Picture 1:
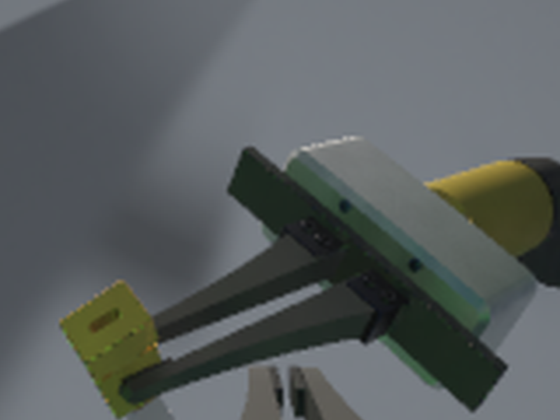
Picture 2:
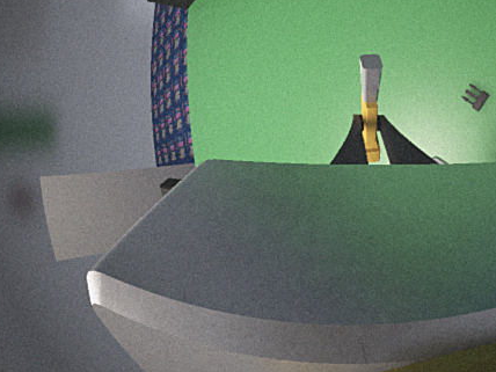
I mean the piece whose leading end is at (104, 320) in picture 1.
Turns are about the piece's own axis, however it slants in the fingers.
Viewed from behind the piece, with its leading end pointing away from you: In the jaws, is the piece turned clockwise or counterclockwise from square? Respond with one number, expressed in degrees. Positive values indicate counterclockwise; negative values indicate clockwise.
6
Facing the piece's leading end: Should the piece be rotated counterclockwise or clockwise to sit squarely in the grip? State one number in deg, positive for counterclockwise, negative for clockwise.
6
